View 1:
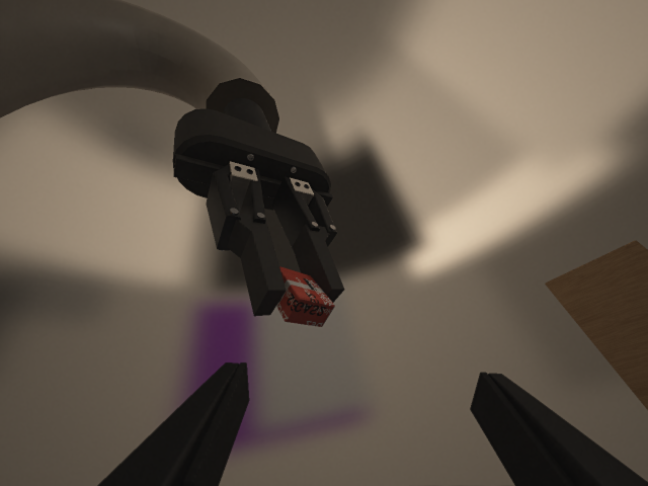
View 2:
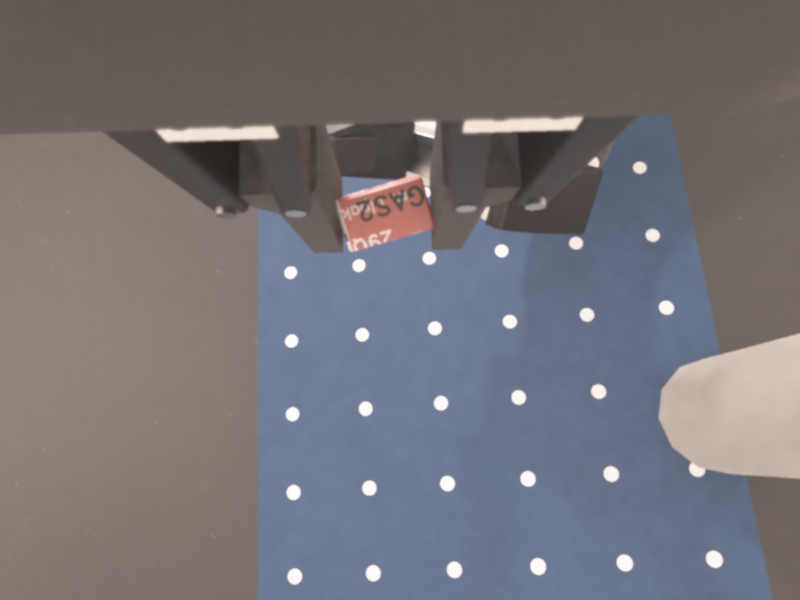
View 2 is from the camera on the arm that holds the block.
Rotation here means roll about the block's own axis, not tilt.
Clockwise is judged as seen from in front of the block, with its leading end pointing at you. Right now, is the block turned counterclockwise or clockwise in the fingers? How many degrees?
Clockwise, 15°
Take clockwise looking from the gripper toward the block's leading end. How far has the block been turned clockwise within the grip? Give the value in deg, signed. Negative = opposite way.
-15
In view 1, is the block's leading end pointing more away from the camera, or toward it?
Toward
